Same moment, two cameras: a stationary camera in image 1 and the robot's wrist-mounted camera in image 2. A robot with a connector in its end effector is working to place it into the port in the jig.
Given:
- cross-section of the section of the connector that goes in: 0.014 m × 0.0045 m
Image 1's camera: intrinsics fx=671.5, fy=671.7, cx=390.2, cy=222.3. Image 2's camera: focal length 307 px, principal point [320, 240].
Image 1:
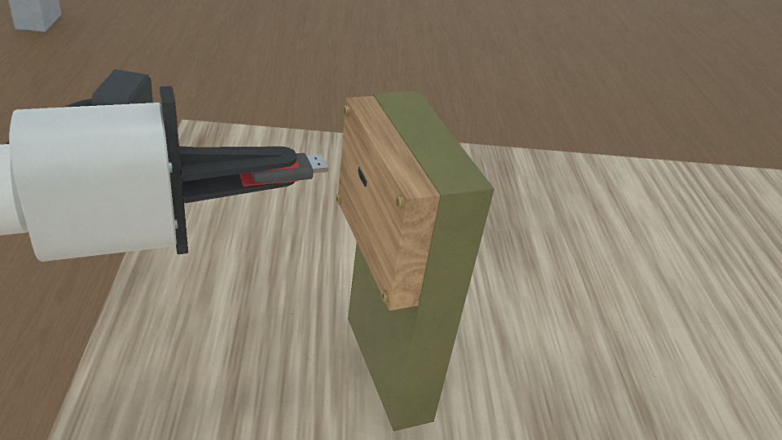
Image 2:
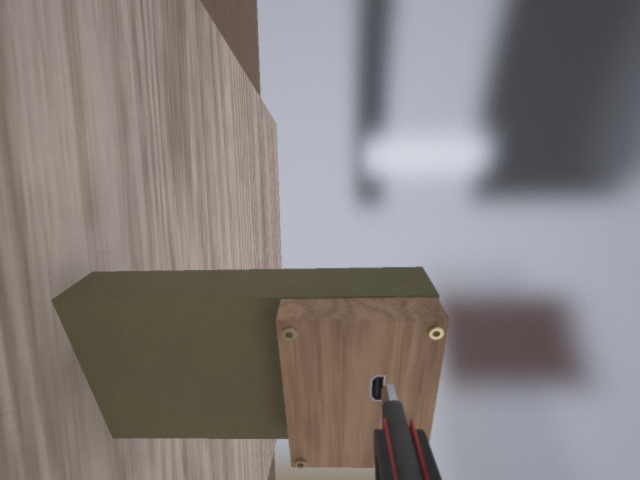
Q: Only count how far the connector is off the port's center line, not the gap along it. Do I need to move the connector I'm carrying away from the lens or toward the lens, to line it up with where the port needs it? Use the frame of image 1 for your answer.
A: I need to move it toward the lens.

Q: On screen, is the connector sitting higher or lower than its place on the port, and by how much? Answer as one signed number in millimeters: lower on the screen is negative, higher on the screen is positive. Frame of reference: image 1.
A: +9.1 mm

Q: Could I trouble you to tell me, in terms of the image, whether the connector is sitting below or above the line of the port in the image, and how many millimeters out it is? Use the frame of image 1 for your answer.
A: Above, 9.1 mm
